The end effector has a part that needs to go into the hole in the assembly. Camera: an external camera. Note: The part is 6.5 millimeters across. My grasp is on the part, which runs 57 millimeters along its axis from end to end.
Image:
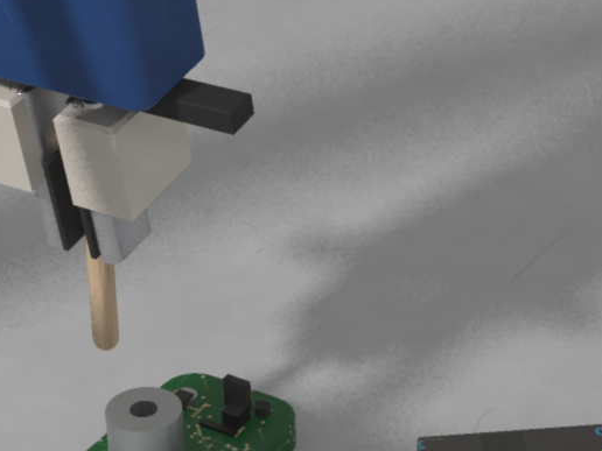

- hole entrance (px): [143, 409]
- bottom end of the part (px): [106, 348]
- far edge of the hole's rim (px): [142, 400]
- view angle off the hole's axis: 55°
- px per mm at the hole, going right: 4.0
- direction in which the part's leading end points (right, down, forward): [0.01, 0.89, 0.46]
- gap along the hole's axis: 14.8 mm
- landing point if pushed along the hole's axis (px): [111, 397]
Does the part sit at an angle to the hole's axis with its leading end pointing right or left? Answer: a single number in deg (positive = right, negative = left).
-1
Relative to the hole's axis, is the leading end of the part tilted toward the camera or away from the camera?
toward
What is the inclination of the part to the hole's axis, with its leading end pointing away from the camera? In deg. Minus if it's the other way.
-2
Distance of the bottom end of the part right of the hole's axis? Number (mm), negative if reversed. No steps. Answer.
-7.7
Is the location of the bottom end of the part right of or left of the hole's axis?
left
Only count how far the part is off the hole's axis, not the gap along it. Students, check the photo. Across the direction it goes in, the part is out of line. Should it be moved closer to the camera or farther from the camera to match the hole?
Closer
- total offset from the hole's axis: 10.0 mm
